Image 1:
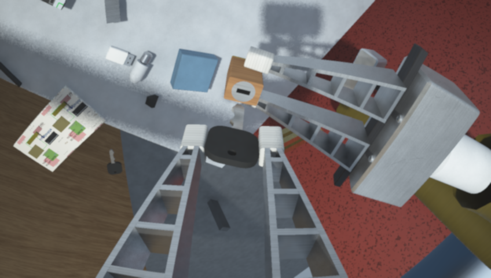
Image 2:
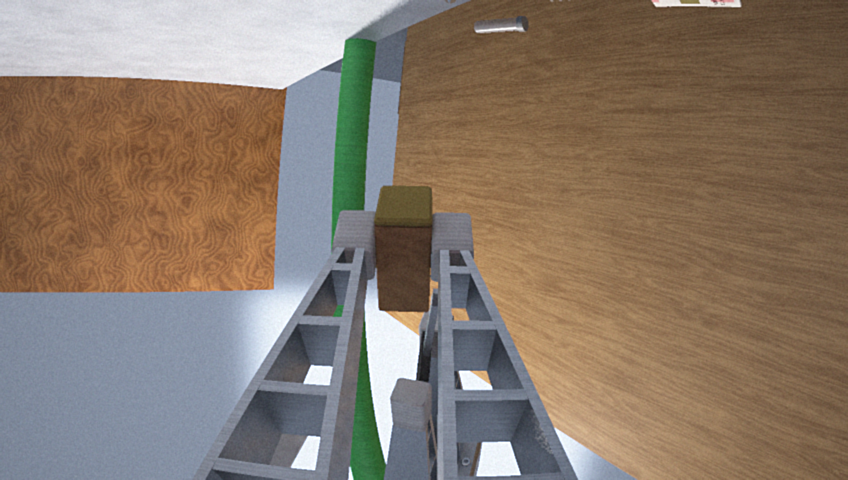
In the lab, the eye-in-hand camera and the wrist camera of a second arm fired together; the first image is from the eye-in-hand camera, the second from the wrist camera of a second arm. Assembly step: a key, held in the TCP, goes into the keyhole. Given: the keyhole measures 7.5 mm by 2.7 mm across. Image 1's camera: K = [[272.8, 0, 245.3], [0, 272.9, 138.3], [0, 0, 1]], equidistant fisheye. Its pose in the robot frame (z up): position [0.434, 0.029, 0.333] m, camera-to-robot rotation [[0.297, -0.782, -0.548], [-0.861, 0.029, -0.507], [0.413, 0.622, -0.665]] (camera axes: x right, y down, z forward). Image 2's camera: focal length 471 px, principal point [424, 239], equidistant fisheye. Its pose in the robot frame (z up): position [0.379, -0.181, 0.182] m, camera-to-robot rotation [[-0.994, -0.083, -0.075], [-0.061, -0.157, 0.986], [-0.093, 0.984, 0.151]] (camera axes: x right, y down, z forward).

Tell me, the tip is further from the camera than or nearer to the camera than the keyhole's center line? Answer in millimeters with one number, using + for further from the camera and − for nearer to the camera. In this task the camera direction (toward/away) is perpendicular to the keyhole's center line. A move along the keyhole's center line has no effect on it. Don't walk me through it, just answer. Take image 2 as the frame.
0
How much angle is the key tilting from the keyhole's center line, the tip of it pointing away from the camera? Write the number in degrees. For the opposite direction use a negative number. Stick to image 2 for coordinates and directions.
-4
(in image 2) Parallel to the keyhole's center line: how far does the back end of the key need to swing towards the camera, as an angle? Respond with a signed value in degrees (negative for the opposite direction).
4
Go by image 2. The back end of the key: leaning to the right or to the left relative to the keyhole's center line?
left
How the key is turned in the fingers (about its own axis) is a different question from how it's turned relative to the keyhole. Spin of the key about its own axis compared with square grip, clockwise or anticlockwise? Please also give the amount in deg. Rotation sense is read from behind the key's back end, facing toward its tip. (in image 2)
13° clockwise
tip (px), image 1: [238, 105]
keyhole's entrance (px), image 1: [243, 91]
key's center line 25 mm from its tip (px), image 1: [234, 129]
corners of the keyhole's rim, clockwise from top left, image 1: [237, 88], [250, 91], [249, 95], [236, 92]
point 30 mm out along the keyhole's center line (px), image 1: [242, 124]
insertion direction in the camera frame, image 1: [0.00, -0.65, 0.76]
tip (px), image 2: [436, 291]
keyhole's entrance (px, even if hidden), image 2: [405, 290]
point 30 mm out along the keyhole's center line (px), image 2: [405, 358]
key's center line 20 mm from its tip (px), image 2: [428, 335]
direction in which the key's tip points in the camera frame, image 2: [0.11, -0.79, -0.60]
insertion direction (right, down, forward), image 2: [0.02, -0.84, -0.55]
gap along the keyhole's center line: 0 mm
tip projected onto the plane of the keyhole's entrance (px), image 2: [436, 290]
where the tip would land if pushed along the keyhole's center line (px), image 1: [238, 105]
